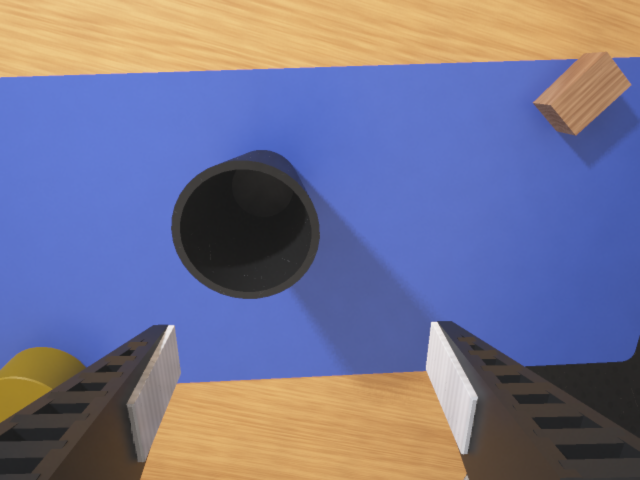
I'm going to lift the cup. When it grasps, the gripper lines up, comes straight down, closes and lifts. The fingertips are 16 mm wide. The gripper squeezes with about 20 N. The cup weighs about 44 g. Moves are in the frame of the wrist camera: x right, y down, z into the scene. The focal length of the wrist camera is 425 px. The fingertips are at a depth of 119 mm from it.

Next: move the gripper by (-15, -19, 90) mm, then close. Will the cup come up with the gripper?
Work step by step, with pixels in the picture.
Open fingertips: (208, 264) and (351, 262)
Their height above the table: 55 mm
Way in: a finger hits the cup at (192, 273).
Answer: No

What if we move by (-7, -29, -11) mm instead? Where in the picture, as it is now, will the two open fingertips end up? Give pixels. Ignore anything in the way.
(137, 246) and (412, 244)

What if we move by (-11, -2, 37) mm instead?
(180, 316) and (371, 314)
